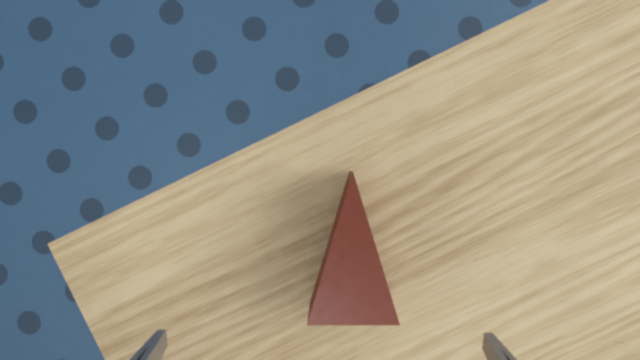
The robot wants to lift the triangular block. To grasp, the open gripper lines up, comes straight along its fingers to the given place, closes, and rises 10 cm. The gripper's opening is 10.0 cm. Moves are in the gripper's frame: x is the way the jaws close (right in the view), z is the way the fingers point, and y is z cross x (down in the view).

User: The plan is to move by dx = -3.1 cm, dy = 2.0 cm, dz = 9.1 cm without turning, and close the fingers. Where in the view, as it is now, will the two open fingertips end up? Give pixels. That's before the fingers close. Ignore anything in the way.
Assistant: (167, 263) and (362, 265)

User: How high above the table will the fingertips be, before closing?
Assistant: 2.0 cm

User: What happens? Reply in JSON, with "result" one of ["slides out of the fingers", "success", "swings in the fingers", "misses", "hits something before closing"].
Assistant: {"result": "hits something before closing"}
